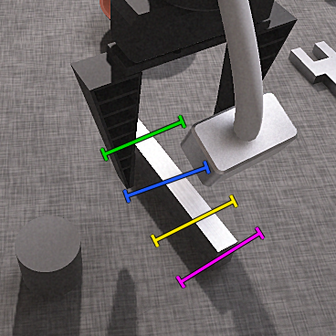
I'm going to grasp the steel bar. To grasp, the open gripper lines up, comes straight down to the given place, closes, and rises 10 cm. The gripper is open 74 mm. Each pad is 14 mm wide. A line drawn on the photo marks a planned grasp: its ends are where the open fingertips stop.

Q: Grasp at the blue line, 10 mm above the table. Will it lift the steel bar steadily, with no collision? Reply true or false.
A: true
